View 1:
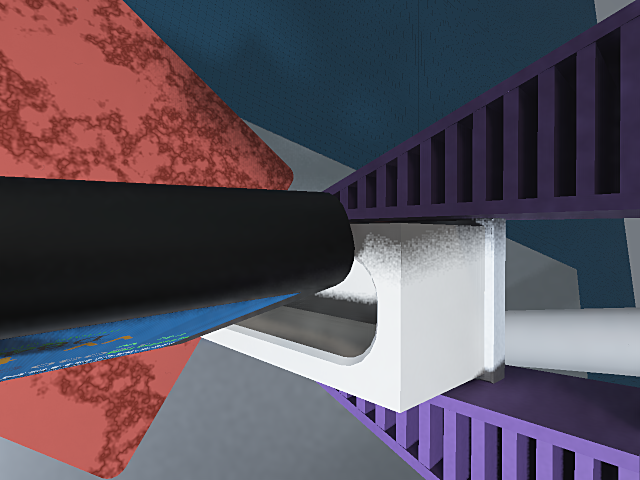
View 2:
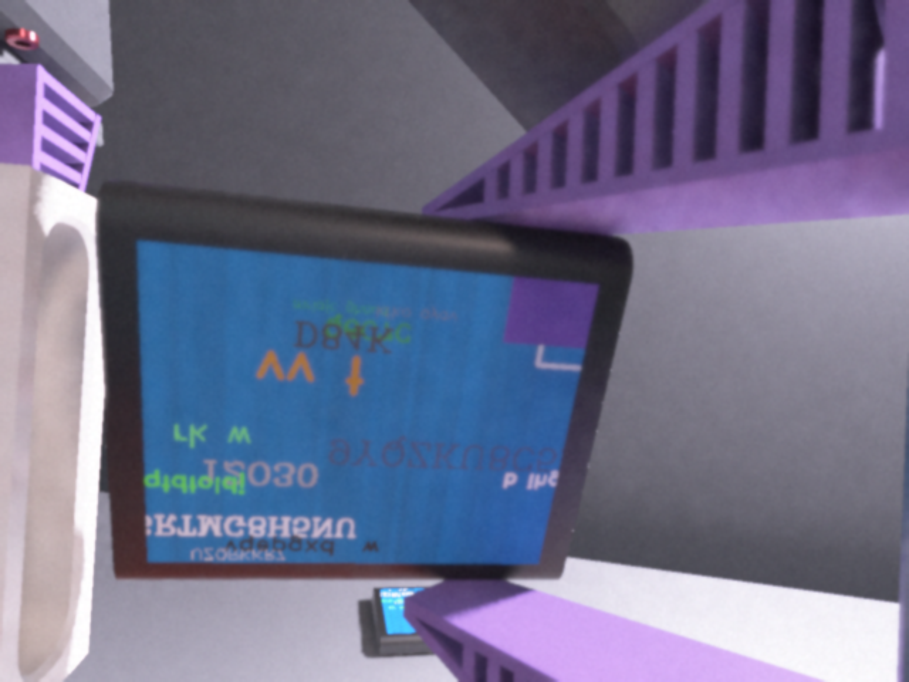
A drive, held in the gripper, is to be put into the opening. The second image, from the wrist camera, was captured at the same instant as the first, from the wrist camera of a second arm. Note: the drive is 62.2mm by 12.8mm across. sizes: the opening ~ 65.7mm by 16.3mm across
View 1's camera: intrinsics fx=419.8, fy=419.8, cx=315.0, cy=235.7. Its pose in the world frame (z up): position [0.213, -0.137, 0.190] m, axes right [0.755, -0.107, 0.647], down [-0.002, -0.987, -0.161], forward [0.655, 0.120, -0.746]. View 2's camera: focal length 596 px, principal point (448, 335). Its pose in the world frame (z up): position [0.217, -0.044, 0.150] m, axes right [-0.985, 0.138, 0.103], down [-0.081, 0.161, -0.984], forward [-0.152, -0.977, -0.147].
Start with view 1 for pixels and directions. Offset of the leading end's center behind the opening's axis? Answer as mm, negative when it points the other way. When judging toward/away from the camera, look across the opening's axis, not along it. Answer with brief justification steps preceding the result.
View 1: leading end at (232, 286), opening at (248, 290)
View 2: leading end at (120, 394), opening at (63, 443)
Let g be the gap along the axis, d the offset away from view 1's camera, and s the offset downward in view 1
s ≈ -1.1 mm
In view 1 it looks 2.7 mm out along the axis: 0.84 g + 0.55 d = 2.7
In view 2 it looks -7.3 mm across the axis (down is positive): 0.95 d - 0.33 s = -7.3
Solving: g = 8.5 mm, d = -8.1 mm
Final answer: -8.1
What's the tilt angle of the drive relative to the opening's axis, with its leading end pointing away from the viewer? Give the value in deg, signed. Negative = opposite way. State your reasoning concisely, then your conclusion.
If it were straight, the drive would be seen about 59° from end-on
It's seen about 60° from end-on
Its tail end leans 60 - 59 = 1° away from the viewer, so its leading end points toward the viewer
Final answer: -1
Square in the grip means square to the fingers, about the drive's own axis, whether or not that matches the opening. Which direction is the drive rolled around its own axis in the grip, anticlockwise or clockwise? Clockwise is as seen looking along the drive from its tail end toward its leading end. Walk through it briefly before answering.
Across its leading end, its midline runs from (225, 252) to (239, 322)
Square in the fingers, that would run from (231, 250) to (233, 322)
So it's rolled about 19° anticlockwise
Final answer: Anticlockwise
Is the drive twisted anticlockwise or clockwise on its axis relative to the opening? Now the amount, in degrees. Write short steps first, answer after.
Across its leading end, its midline runs from (225, 252) to (239, 322)
Matched to the opening, that would run from (231, 250) to (233, 322)
So it's rolled about 19° anticlockwise
Final answer: Anticlockwise, 19 degrees
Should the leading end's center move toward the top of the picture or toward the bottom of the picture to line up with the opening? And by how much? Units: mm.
Down, 1.1 mm
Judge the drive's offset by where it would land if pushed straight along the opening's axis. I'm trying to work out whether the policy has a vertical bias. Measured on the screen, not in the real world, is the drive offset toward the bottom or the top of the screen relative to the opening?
Top
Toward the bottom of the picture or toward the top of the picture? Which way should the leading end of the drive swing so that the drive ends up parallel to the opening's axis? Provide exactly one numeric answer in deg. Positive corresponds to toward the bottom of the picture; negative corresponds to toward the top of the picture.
2
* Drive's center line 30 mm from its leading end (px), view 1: (29, 312)
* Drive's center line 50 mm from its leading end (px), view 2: (451, 412)
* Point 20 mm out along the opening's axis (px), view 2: (203, 447)
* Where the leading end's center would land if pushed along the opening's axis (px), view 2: (58, 392)
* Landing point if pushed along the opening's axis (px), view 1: (271, 283)
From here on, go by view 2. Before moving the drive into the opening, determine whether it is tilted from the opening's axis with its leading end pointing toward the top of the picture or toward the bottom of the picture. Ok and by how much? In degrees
Up, 1 degree
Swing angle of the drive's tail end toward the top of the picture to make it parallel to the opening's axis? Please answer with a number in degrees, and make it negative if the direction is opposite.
1
